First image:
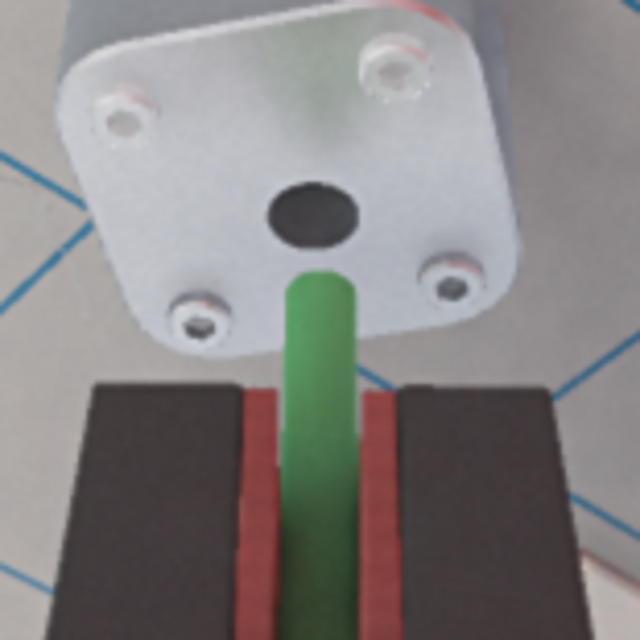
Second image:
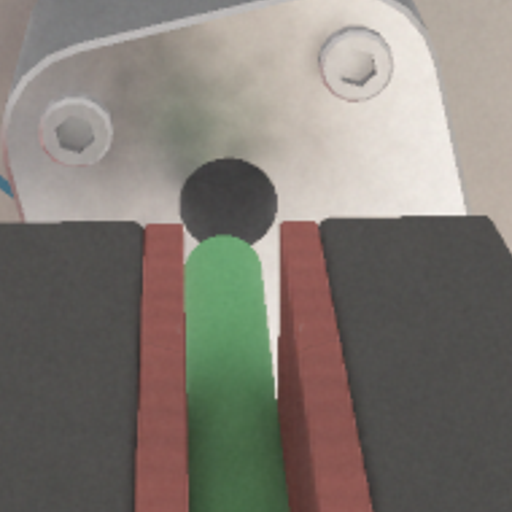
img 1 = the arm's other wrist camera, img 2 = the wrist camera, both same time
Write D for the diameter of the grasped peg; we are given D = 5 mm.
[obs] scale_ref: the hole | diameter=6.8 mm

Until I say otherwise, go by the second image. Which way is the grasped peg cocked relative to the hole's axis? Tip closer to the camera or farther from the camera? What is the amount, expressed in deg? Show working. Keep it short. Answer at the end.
If it were straight, the grasped peg would be seen about 23° from end-on
It's seen about 24° from end-on
Its tail end leans 24 - 23 = 1° farther from the camera, so its tip points closer to the camera
Final answer: Closer, 1°

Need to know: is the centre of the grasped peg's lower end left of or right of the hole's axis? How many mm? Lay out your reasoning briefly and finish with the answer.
Tip at (223, 271), hole at (228, 204)
Gap along the axis ≈ 9.2 mm
Pushed straight in, it lands at (219, 218)
Its miss has a component of 9.5 px left
Scale that way ≈ 14.65 px/mm
Offset = 9.5 / 14.65 = 0.6 mm
Final answer: Left, 0.6 mm

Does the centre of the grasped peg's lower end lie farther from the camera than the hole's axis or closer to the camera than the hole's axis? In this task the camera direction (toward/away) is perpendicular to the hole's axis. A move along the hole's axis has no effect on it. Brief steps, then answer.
The second image: tip at (223, 271), hole at (228, 204)
The first image: tip at (320, 295), hole at (313, 216)
Let g be the gap along the axis, d the offset away from the second image's camera, and s the offset to the right in the second image
s ≈ -0.6 mm
In the second image it looks 4.2 mm out along the axis: 0.36 g + 0.93 d + 0.01 s = 4.2
In the first image it looks 5.5 mm out along the axis: 0.68 g - 0.73 d + 0.05 s = 5.5
Solving: g = 9.2 mm, d = 1.0 mm
Final answer: Farther

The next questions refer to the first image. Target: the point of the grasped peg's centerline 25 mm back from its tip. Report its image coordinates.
(318, 578)

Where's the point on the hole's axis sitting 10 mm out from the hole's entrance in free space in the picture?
(312, 314)

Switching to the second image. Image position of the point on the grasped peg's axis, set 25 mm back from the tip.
(235, 467)

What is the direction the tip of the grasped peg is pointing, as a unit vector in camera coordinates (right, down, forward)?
[-0.01, -0.32, 0.95]

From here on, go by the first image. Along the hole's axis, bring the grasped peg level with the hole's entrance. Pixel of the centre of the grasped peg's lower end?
(321, 206)
